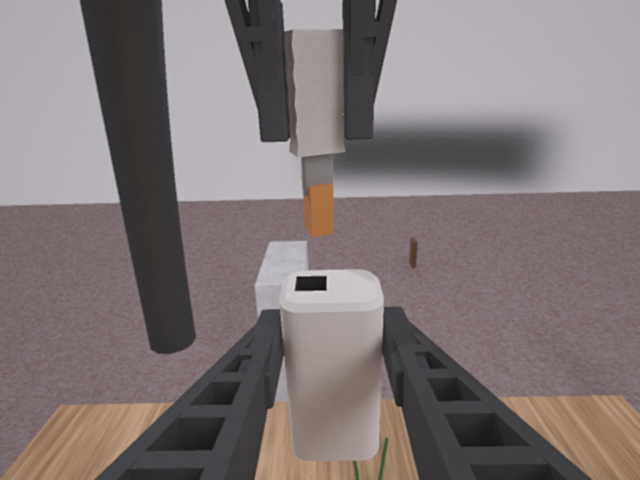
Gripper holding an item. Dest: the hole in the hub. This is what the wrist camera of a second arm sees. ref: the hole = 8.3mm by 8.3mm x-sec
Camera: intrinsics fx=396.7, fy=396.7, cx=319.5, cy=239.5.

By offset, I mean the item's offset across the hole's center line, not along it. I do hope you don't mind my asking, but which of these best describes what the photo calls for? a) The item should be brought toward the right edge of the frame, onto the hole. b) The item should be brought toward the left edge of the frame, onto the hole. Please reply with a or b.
b
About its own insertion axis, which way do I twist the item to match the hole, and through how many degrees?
Clockwise, through 22 degrees.
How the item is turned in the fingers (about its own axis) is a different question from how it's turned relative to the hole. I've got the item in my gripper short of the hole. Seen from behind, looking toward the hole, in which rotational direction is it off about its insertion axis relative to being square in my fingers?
Counter-clockwise
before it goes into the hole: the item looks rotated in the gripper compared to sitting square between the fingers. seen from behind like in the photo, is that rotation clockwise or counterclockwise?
counterclockwise
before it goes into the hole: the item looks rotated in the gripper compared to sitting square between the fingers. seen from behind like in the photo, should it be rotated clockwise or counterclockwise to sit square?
clockwise
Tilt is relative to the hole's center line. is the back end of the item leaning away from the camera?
no
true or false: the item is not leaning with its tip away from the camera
false
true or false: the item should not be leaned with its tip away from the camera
true
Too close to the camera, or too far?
Too far.
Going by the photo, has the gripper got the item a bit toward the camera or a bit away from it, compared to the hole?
A bit away from the camera, 23.0 mm.
